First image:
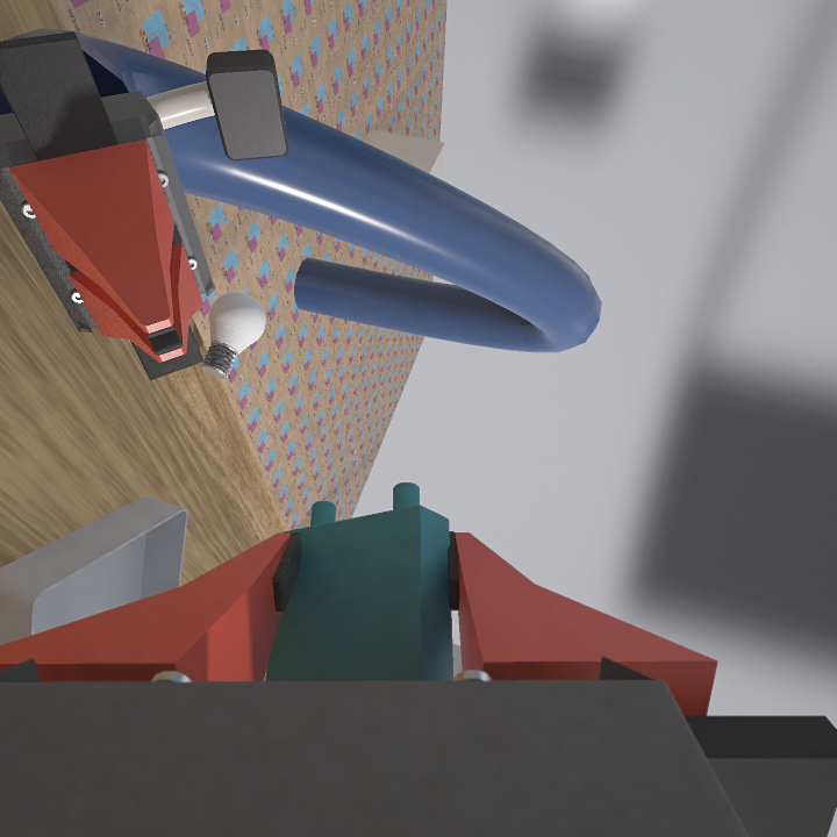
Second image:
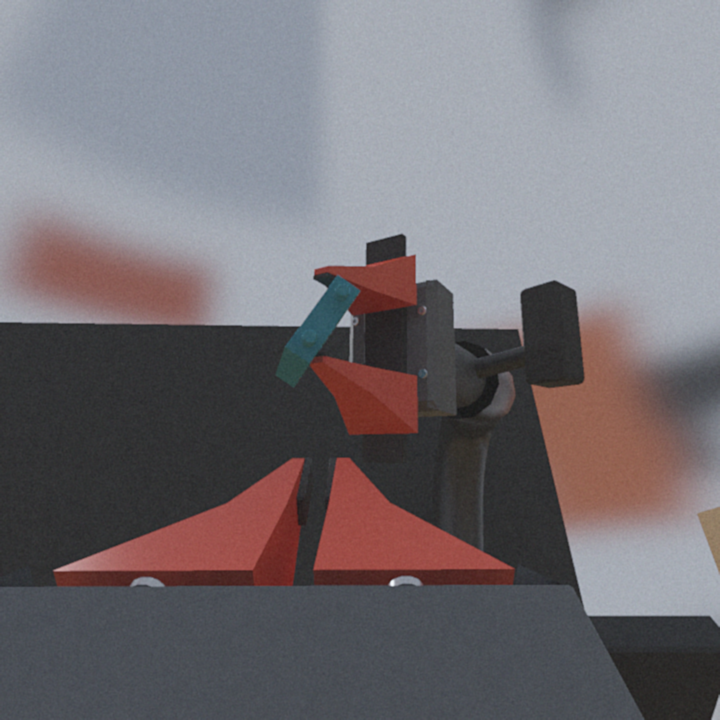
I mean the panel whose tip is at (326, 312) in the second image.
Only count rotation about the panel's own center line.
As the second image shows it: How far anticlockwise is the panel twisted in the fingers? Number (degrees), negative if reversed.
-32
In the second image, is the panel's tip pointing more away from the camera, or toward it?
toward
